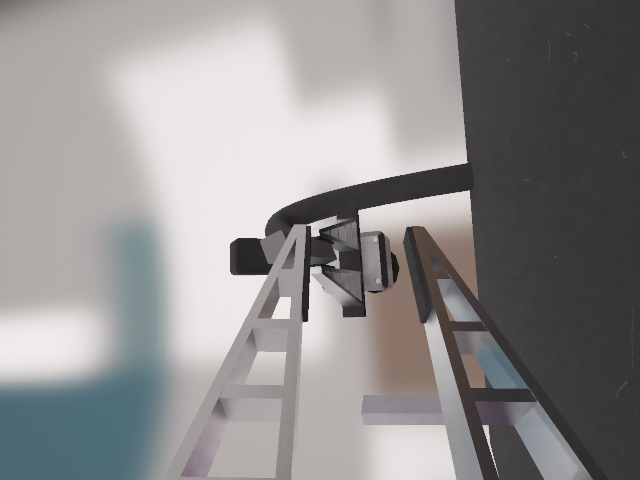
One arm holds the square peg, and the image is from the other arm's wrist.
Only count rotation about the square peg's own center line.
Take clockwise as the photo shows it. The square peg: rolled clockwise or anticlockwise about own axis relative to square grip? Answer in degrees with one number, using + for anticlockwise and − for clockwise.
19
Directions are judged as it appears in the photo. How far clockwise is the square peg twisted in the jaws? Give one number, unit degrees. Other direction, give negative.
-19
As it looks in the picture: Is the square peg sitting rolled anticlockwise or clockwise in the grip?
anticlockwise
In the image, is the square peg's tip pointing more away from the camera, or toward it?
toward
